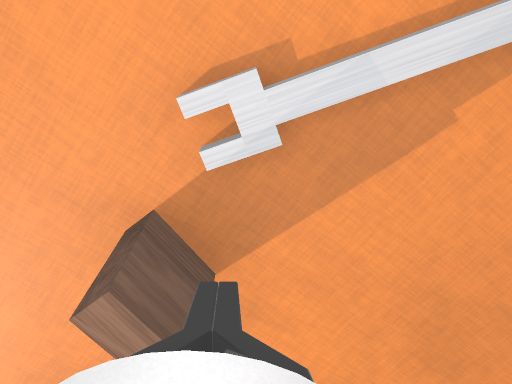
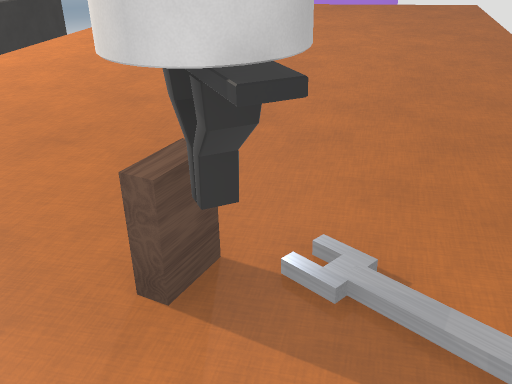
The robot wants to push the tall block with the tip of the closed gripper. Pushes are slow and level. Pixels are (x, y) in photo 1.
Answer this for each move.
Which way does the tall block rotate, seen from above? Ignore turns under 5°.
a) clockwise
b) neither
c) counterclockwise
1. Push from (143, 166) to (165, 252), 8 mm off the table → c
